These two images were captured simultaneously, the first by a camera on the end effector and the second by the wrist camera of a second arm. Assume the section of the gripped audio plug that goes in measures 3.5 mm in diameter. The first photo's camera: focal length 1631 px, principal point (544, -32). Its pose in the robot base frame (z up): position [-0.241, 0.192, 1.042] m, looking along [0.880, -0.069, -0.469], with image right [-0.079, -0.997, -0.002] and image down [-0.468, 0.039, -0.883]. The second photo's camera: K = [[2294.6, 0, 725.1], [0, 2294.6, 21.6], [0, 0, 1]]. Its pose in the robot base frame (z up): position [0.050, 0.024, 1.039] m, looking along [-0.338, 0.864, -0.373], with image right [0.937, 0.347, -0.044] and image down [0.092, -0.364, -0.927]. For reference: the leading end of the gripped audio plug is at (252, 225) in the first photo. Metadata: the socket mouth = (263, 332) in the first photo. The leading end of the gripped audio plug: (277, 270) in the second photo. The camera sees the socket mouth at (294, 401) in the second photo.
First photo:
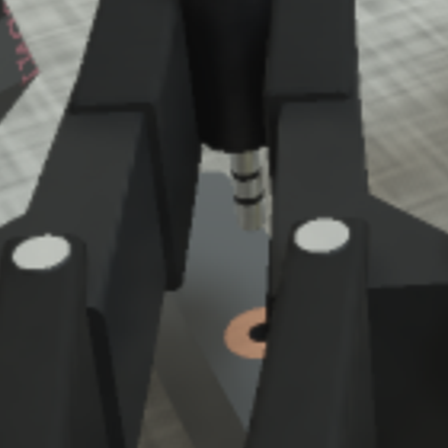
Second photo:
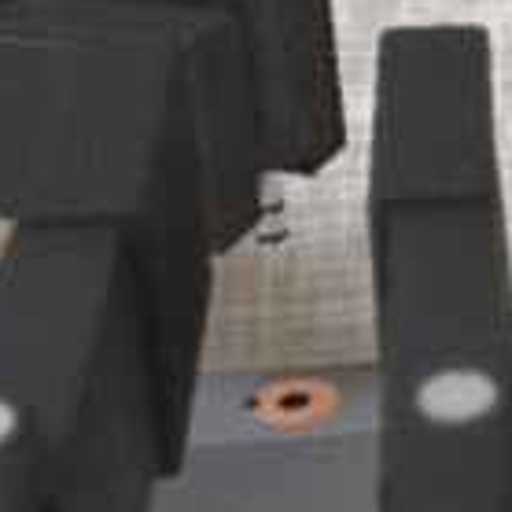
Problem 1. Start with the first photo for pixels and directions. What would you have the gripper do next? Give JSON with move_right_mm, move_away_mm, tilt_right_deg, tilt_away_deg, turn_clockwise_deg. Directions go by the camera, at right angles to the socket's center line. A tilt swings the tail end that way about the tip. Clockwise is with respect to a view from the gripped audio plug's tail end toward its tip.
{"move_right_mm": 0.0, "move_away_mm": 0.0, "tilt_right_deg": 0, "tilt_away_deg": 0, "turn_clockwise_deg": 0}
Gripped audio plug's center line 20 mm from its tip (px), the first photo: (236, 85)
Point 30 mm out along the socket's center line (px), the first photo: (242, 132)
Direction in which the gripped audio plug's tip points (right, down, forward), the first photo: [0.00, 0.88, 0.48]
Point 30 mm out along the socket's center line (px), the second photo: (262, 160)
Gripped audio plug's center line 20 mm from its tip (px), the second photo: (254, 103)
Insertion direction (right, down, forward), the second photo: [0.04, 0.93, 0.37]
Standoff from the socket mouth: 16.6 mm
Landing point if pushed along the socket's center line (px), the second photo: (294, 401)
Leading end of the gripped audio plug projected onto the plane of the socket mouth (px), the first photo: (263, 332)
